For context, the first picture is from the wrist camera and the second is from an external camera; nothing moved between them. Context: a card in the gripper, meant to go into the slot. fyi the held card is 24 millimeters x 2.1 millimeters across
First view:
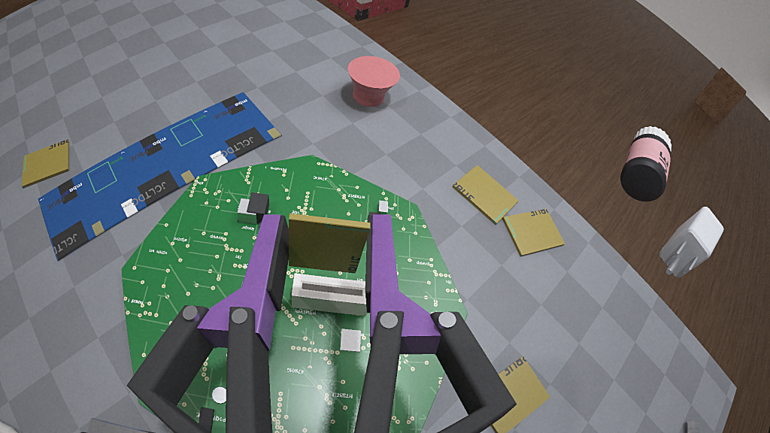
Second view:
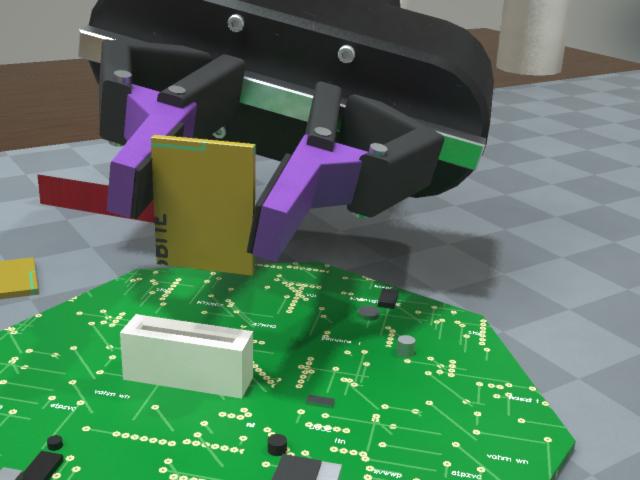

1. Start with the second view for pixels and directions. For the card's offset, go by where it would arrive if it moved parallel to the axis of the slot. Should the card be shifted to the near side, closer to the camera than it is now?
No
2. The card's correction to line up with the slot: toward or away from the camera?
Away
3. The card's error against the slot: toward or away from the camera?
Toward
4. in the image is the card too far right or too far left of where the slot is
too far right
